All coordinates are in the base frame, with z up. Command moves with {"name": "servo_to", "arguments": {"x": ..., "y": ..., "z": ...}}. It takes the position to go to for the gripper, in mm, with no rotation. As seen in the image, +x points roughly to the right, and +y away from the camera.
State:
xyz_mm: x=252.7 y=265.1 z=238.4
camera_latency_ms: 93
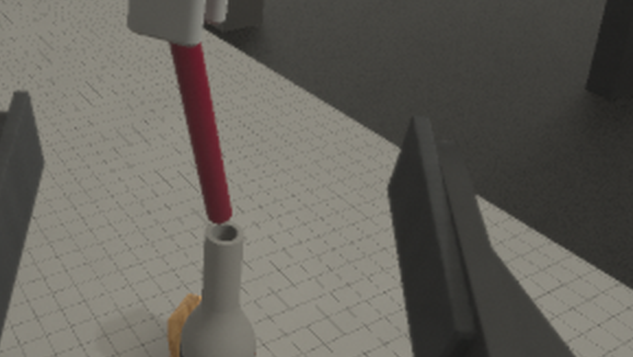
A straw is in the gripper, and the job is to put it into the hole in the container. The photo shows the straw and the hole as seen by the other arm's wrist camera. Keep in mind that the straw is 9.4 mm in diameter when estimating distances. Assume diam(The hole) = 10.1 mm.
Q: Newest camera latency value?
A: 93 ms
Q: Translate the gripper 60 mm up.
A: {"name": "servo_to", "arguments": {"x": 252.7, "y": 265.1, "z": 298.4}}
